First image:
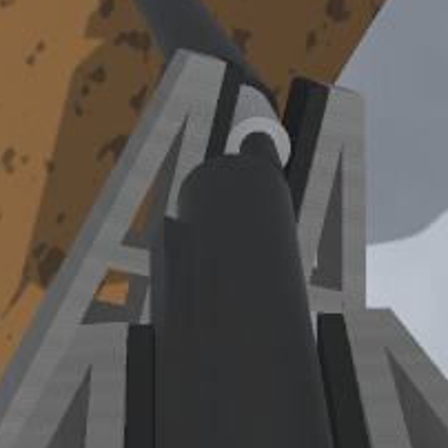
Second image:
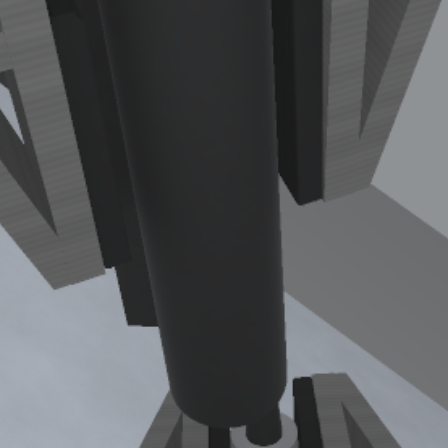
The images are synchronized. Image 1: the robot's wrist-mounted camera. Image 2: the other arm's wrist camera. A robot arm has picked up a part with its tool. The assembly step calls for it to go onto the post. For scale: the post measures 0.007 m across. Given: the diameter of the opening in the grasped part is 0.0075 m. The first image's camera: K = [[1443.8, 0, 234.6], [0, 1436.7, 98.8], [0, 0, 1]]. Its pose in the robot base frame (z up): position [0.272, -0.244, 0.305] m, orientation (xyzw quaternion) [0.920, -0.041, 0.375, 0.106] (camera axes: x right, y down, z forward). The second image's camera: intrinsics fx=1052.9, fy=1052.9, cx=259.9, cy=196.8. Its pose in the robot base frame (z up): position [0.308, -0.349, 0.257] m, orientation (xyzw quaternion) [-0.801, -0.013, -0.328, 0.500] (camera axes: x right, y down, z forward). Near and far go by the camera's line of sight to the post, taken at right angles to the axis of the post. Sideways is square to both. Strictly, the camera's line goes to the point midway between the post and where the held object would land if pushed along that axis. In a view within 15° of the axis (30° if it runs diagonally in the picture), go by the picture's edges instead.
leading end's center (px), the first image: (233, 201)
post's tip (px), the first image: (272, 172)
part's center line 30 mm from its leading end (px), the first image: (254, 413)
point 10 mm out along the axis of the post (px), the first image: (292, 205)
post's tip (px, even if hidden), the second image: (261, 364)
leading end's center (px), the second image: (228, 378)
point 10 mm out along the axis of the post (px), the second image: (258, 275)
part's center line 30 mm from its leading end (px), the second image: (199, 121)
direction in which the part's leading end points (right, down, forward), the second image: [0.04, 0.69, 0.72]
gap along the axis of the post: 1.3 mm
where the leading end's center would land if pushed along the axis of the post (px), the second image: (229, 390)
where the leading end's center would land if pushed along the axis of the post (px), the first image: (231, 197)
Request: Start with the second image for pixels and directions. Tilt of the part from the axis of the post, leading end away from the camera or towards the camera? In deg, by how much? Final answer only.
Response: away, 13.8°
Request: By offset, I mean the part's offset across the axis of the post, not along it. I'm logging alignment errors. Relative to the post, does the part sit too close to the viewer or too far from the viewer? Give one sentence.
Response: It sits too close to the viewer.
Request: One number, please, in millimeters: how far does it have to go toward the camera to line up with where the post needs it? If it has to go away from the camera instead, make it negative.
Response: -3.1 mm
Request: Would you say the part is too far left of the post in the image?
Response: Yes
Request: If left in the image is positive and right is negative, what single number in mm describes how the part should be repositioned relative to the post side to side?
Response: -3.0 mm
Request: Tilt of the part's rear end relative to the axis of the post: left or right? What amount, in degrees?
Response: left, 1.6°
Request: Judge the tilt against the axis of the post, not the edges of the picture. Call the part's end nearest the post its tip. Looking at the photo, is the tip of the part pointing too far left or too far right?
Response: It's pointing too far right.
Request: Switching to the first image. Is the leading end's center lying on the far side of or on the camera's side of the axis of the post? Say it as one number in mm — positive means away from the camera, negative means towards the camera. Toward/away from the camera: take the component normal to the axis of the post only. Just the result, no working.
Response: +0.2
